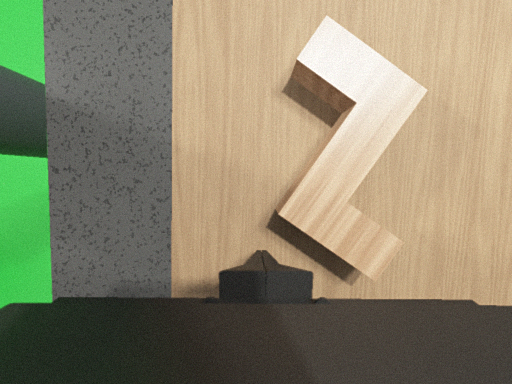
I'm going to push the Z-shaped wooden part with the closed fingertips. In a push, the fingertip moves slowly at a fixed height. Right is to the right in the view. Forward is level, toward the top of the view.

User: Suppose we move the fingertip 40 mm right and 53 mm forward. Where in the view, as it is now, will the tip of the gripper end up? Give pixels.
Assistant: [338, 157]

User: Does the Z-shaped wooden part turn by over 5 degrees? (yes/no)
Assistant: no

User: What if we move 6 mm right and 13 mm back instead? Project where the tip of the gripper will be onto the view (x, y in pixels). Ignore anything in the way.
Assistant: [272, 279]

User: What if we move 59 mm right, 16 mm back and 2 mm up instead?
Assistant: [371, 287]

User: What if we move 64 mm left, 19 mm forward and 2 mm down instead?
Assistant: [143, 221]
